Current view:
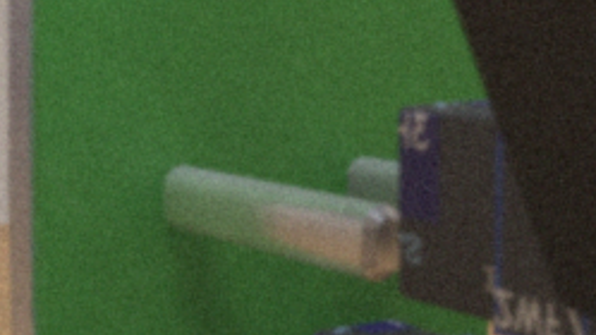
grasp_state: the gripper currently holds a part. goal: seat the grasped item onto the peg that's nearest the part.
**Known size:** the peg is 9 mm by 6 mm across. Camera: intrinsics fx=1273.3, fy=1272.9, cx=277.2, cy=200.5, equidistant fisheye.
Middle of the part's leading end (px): (459,195)
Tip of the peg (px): (388,245)
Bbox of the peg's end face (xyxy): [376, 217, 400, 272]
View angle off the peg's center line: 39.5 degrees
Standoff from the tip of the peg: 10.9 mm
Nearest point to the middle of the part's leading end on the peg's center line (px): (450,259)

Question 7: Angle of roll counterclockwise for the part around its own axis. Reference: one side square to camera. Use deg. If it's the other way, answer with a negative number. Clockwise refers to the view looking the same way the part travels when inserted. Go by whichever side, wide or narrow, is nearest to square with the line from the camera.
12.3

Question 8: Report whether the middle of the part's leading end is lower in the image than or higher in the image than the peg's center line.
Higher

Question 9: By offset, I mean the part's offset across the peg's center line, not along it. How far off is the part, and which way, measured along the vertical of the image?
6.9 mm toward the top

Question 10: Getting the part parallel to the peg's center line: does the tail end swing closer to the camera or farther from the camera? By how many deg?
Closer, 0.4 degrees

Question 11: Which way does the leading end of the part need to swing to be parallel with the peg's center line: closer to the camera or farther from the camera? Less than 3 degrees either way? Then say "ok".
ok

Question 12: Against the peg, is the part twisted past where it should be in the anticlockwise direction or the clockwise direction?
anticlockwise

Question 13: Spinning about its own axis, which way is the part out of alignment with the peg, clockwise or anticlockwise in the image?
It's out anticlockwise.
